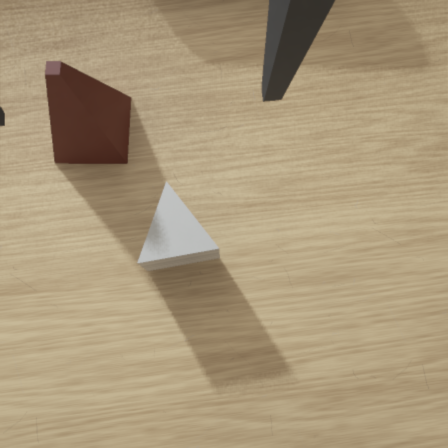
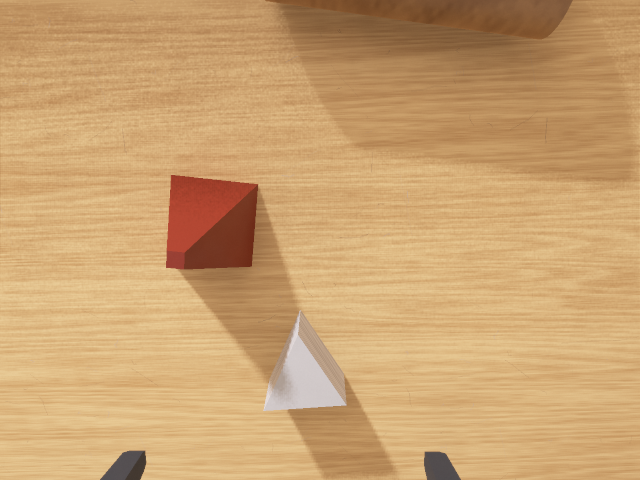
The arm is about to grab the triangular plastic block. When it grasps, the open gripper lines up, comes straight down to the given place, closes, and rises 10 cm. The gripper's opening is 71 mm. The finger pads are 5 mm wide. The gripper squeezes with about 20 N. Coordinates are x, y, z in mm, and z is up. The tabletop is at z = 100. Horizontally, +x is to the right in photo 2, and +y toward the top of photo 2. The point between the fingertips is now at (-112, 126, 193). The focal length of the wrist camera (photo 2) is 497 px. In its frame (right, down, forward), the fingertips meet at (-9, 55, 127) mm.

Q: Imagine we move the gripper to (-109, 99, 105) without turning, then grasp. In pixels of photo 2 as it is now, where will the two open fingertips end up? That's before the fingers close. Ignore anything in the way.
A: (225, 374) and (386, 374)

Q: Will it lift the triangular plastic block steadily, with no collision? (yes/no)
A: yes
